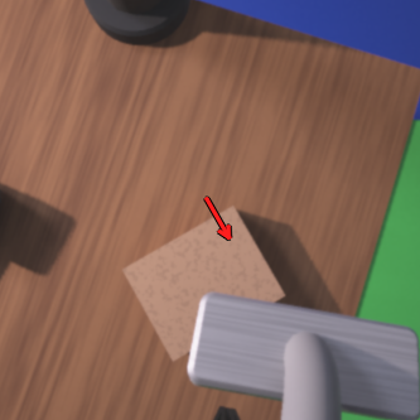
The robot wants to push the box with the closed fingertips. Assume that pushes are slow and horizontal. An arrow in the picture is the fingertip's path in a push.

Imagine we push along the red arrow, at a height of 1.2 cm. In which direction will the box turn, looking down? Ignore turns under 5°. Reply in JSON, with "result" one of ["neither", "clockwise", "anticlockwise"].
{"result": "clockwise"}
